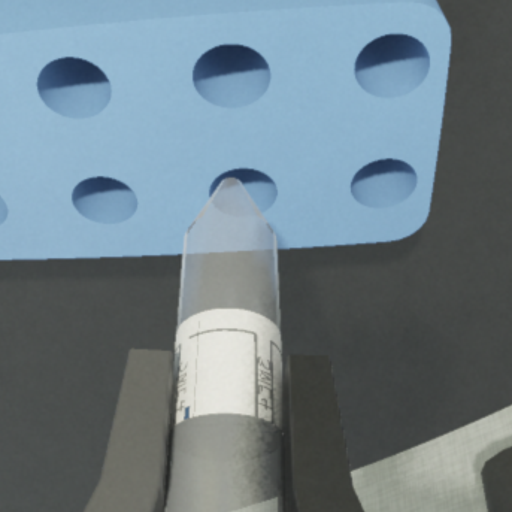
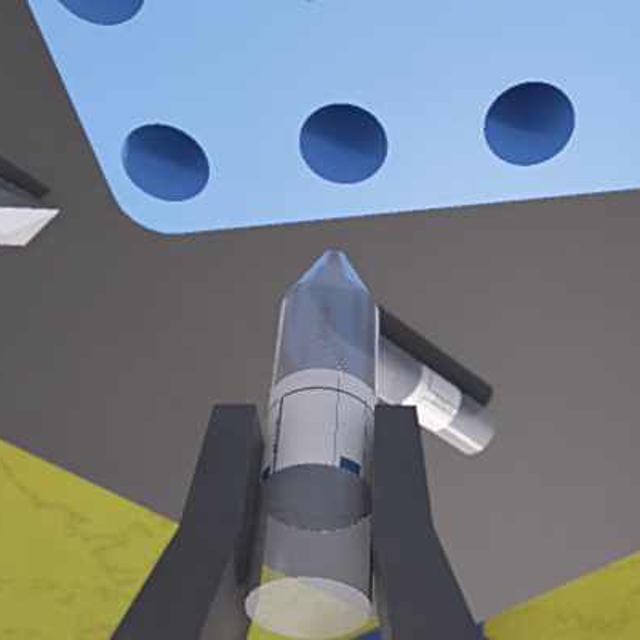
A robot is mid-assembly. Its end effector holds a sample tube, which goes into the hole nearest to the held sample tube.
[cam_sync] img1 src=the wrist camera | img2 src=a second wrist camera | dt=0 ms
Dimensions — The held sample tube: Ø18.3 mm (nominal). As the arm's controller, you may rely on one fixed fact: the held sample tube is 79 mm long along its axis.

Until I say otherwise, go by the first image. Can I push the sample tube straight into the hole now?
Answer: Yes. It's lined up and straight, so guide it straight in.
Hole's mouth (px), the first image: (231, 76)
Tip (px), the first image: (231, 185)
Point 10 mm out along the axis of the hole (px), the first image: (231, 100)
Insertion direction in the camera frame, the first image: [0.03, -0.63, 0.77]
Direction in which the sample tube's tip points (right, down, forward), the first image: [0.04, -0.63, 0.77]
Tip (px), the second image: (334, 259)
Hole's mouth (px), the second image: (343, 145)
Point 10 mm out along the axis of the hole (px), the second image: (341, 170)
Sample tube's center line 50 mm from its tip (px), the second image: (320, 454)
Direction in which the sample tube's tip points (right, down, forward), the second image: [0.00, -0.80, 0.61]
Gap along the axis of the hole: 40.6 mm
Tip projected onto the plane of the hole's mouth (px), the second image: (344, 145)
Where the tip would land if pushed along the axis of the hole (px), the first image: (231, 76)
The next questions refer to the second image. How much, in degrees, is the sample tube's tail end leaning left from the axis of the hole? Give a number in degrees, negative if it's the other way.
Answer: -1
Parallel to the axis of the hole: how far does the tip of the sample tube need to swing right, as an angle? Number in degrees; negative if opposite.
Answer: 1
